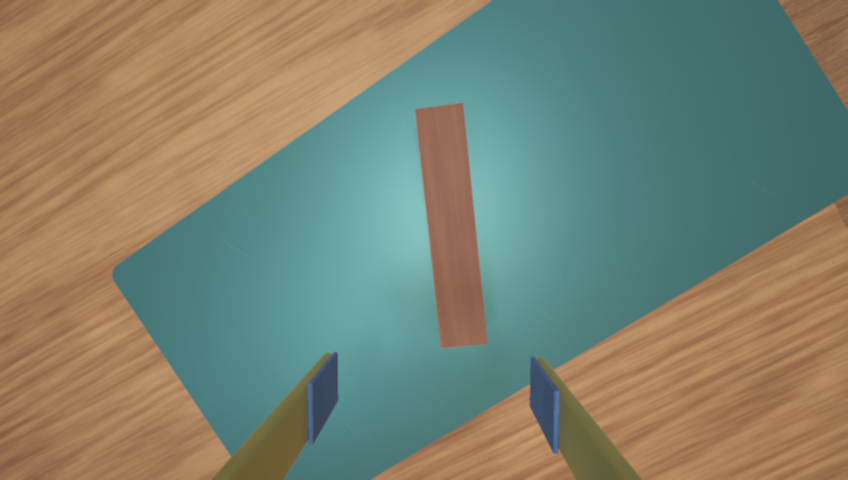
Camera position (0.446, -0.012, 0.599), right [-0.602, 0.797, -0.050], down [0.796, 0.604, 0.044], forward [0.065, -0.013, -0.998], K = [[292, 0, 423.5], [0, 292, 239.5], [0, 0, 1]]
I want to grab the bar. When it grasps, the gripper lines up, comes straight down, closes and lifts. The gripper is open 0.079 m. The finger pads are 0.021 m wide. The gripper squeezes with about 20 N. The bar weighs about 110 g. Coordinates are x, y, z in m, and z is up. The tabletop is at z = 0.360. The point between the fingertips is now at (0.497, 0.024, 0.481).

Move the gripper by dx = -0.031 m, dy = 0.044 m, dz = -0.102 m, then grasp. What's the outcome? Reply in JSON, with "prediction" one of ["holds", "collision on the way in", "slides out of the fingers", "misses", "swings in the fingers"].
{"prediction": "collision on the way in"}

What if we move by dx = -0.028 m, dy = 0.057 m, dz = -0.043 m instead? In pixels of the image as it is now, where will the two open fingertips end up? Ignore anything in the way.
(475, 360) and (622, 364)

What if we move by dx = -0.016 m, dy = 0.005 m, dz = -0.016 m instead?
(378, 340) and (549, 344)

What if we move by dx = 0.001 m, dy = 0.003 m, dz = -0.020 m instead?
(356, 360) and (520, 364)

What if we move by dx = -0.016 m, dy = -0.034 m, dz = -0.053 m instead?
(339, 275) and (472, 277)

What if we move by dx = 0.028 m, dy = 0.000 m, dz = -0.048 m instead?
(337, 371) and (472, 375)

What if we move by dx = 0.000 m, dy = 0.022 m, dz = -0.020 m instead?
(387, 382) and (553, 386)

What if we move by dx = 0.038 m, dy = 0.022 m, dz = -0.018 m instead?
(341, 444) and (505, 450)

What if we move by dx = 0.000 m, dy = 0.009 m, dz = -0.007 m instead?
(360, 381) and (542, 386)
